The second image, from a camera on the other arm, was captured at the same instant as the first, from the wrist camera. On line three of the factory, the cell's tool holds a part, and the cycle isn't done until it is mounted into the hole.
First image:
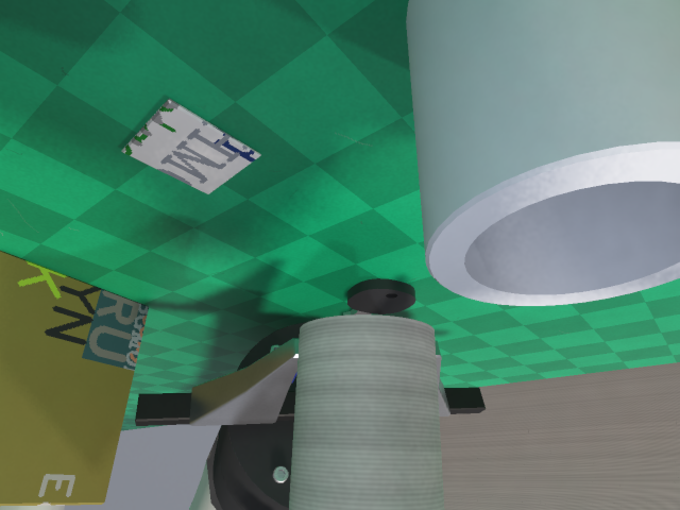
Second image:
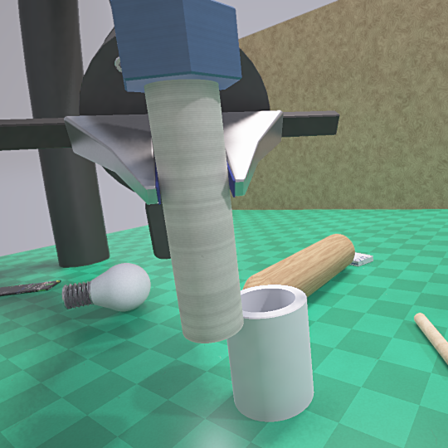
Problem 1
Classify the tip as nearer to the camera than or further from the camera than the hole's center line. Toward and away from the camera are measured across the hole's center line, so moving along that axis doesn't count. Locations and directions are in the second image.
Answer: nearer
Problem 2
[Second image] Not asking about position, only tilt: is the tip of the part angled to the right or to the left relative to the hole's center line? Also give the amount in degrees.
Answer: 0 degrees
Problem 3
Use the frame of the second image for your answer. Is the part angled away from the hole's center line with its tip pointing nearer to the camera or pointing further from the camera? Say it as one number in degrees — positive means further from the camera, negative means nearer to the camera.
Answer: 5
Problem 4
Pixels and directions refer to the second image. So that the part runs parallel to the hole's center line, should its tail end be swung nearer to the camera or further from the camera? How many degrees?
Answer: further, 5 degrees
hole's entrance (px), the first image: (581, 250)
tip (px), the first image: (366, 332)
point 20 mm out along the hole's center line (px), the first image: (636, 458)
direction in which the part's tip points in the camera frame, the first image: [0.03, -0.92, 0.38]
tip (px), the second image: (213, 325)
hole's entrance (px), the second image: (264, 299)
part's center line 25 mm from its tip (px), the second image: (203, 250)
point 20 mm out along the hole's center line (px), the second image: (259, 249)
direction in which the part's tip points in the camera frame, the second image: [0.07, 0.97, 0.25]
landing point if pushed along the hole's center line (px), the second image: (214, 333)
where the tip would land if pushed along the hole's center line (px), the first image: (366, 313)
